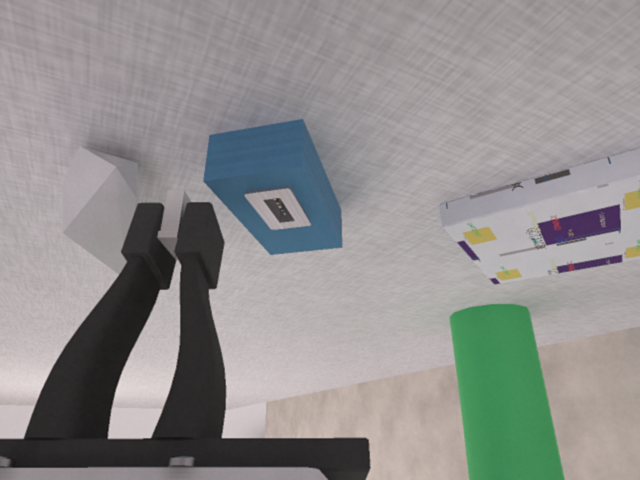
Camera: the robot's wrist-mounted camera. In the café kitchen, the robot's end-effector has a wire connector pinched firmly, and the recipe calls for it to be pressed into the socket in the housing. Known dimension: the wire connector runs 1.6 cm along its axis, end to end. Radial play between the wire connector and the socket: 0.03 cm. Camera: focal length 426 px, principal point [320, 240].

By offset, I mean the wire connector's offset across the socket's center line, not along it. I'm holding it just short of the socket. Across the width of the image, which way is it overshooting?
To the left.
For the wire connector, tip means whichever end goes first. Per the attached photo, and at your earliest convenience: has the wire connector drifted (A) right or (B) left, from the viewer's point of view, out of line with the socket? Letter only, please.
B
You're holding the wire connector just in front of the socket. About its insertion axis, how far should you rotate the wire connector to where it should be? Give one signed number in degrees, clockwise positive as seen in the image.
-13°
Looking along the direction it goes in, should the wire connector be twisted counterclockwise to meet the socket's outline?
Yes.
